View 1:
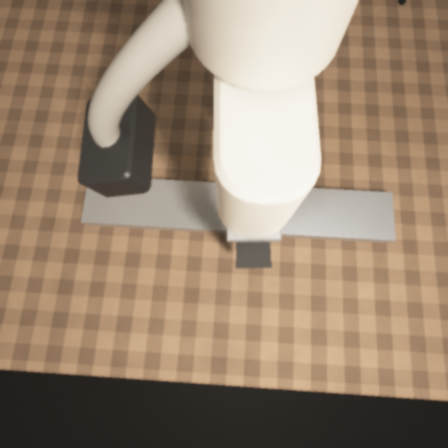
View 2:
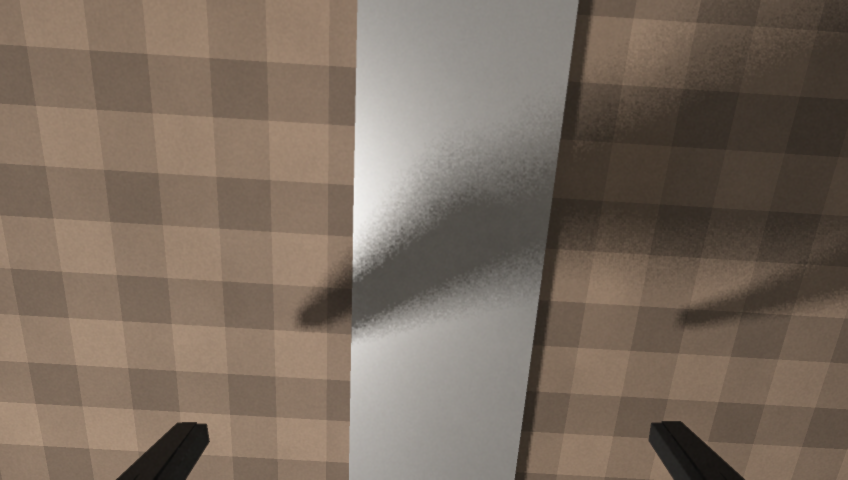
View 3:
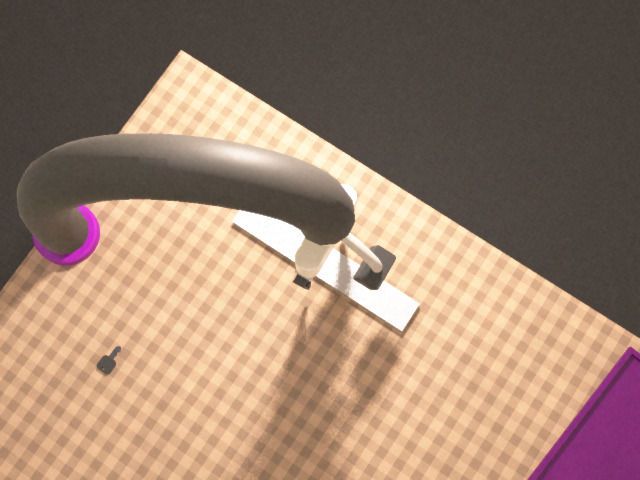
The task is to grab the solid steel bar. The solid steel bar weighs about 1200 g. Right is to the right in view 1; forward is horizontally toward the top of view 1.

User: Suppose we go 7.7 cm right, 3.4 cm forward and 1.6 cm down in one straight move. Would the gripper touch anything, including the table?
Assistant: No.
